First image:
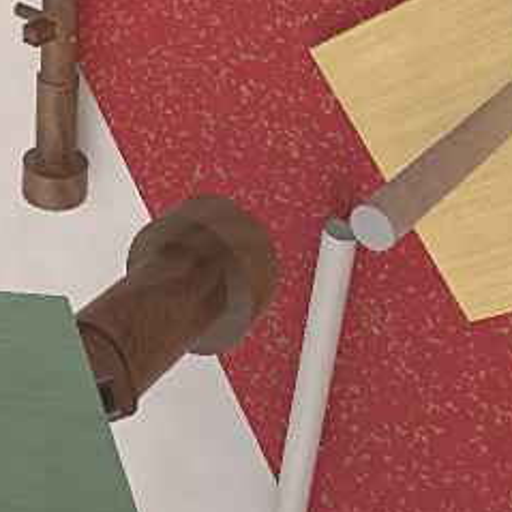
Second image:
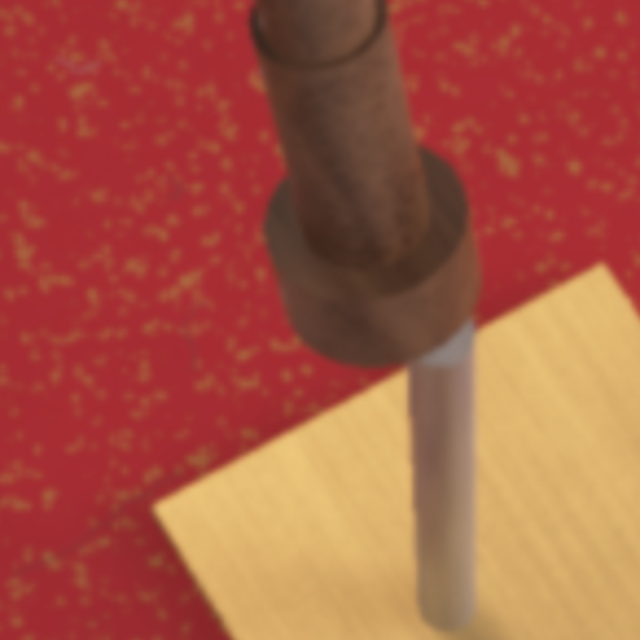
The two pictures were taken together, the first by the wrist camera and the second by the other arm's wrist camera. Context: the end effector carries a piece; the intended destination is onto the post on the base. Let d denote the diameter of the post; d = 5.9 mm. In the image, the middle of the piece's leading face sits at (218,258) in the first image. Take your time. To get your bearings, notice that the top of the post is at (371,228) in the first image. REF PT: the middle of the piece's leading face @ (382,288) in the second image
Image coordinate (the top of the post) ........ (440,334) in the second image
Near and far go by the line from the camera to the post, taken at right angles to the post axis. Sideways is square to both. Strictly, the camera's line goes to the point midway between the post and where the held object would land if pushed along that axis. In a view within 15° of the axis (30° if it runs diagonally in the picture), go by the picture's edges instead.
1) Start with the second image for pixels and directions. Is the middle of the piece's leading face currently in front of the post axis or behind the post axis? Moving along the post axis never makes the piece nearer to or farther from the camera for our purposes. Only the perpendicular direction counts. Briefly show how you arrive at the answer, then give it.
The second image: leading end at (382,288), post at (440,334)
The first image: leading end at (218,258), post at (371,228)
Let g be the gap along the axis, d the offset away from the second image's camera, and s the offset to the right in the second image
s ≈ -4.5 mm
In the second image it looks 3.6 mm out along the axis: 0.44 g + 0.9 d + 0.02 s = 3.6
In the first image it looks 16.0 mm out along the axis: 0.63 g - 0.55 d + 0.54 s = 16.0
Solving: g = 23.0 mm, d = -7.2 mm
=> In front

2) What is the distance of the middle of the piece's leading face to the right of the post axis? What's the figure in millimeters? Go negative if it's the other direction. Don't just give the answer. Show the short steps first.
Leading end at (382,288), post at (440,334)
Gap along the axis ≈ 22.8 mm
Pushed straight on, it lands at (389,414)
Its miss has a component of 53.8 px to the left
Scale that way ≈ 11.98 px/mm
Offset = 53.8 / 11.98 = 4.5 mm
=> -4.5

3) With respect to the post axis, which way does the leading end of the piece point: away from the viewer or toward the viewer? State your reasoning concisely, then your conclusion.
If it were straight, the piece would be seen about 27° from end-on
It's seen about 38° from end-on
Its tail end leans 38 - 27 = 11° away from the viewer, so its leading end points toward the viewer
=> Toward

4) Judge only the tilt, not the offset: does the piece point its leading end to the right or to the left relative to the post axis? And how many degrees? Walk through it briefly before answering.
Leading end at (382,288)
30 mm back along its center line: (319,20)
If it were straight, that would be at (370,85)
The difference has a component of 49.3 px to the left
At about 14.59 px/mm, that's 49.3 / 14.59 = 3.4 mm
Its tail end leans asin(3.4 / 30) = 7° that way, so its leading end points to the right
=> Right, 7 degrees
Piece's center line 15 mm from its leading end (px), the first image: (161,308)
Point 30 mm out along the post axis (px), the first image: (240,341)
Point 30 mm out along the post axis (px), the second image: (436,156)
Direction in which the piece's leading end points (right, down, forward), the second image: [0.10, 0.47, 0.88]
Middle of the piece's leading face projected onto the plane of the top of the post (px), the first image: (317,183)

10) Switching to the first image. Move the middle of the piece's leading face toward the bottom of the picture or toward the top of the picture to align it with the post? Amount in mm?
Down, 8.1 mm
